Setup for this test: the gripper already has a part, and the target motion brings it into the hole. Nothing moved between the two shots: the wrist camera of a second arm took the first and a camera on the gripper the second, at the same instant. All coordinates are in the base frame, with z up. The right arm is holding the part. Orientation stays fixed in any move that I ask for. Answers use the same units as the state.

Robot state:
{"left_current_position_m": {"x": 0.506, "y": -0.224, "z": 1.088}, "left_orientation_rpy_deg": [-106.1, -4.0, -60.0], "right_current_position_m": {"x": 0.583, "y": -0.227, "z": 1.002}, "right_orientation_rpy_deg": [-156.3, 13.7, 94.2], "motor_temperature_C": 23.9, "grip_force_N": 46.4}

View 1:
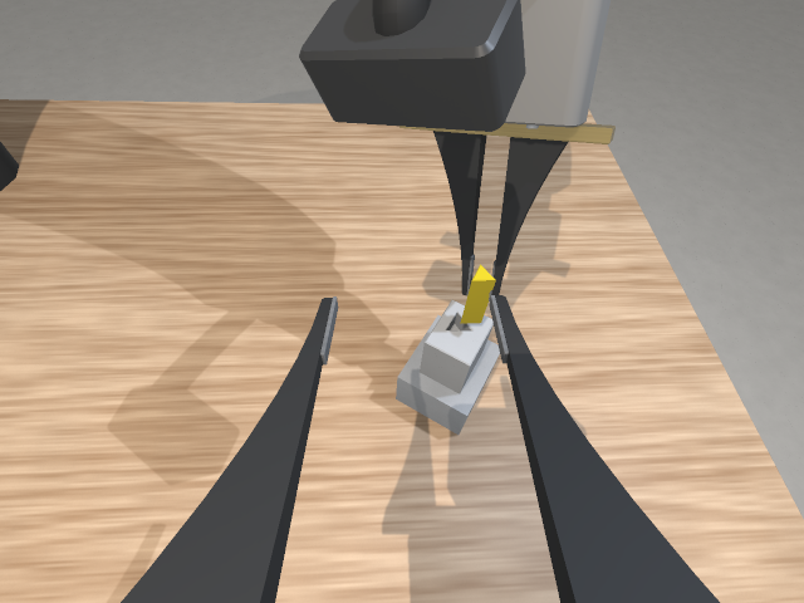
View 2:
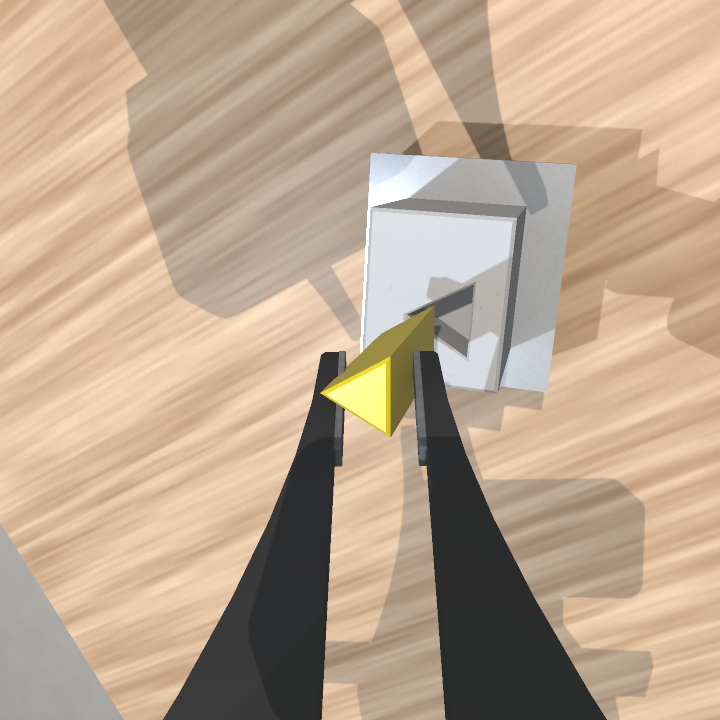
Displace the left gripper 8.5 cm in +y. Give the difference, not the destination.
{"x": 0.000, "y": 0.085, "z": 0.000}
